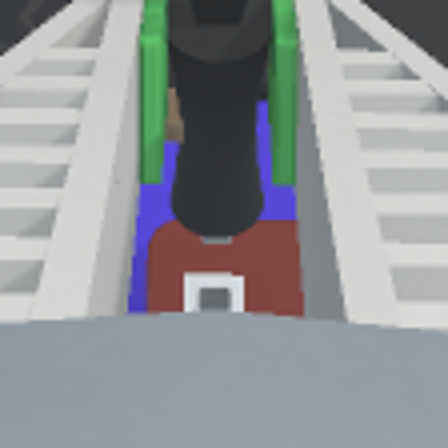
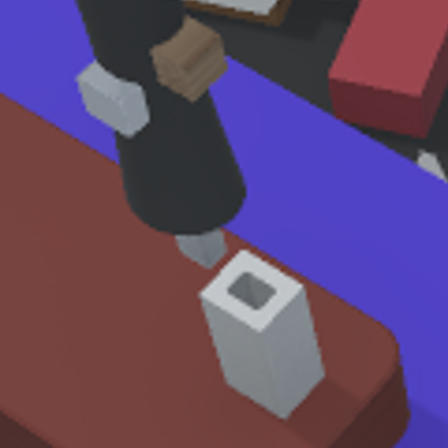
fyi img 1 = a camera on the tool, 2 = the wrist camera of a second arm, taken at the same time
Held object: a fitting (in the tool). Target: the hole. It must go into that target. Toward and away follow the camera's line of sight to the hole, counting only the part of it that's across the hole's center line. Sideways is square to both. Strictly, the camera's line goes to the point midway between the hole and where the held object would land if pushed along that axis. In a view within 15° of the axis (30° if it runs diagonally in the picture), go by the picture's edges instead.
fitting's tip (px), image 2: [203, 251]
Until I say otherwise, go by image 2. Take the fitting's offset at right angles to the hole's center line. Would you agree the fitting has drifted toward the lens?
Yes
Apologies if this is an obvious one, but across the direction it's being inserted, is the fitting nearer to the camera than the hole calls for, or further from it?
nearer
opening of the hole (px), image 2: [251, 290]
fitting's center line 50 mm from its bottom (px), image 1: [218, 40]
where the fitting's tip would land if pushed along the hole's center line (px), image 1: [215, 269]
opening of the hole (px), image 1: [214, 298]
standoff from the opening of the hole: 11.9 mm
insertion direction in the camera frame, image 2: [-0.03, 0.56, 0.83]
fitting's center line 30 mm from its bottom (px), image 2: [145, 51]
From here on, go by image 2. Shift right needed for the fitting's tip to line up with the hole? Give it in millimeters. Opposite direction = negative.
3.5
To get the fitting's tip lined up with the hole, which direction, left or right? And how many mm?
right, 3.5 mm
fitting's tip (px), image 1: [216, 233]
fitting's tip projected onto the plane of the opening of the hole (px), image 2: [223, 317]
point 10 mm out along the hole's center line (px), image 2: [236, 234]
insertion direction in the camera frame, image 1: [0.01, 0.58, 0.82]
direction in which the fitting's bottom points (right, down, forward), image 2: [-0.04, 0.55, 0.83]
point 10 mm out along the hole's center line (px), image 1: [215, 270]
